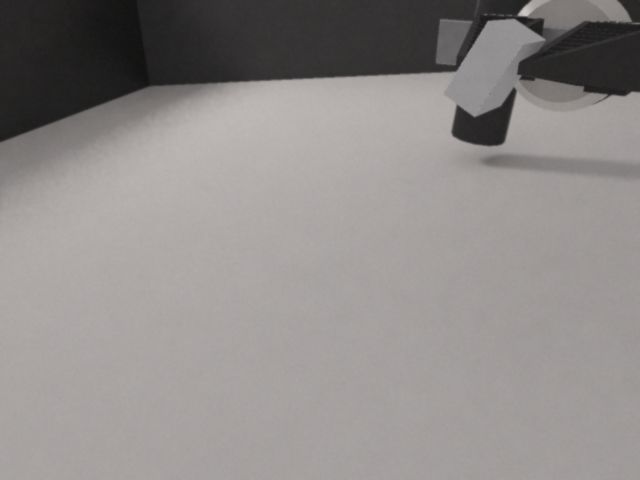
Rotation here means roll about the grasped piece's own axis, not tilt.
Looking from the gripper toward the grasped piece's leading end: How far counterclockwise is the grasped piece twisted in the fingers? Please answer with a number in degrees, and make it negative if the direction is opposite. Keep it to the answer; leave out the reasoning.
27.3
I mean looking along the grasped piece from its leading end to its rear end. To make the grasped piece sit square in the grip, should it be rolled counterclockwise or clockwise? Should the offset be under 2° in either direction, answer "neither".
Counterclockwise
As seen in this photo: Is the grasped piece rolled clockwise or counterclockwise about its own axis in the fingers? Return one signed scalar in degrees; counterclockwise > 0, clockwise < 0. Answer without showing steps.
-27.3
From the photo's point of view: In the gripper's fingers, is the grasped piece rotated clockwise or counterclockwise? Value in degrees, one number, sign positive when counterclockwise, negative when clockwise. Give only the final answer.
-27.3
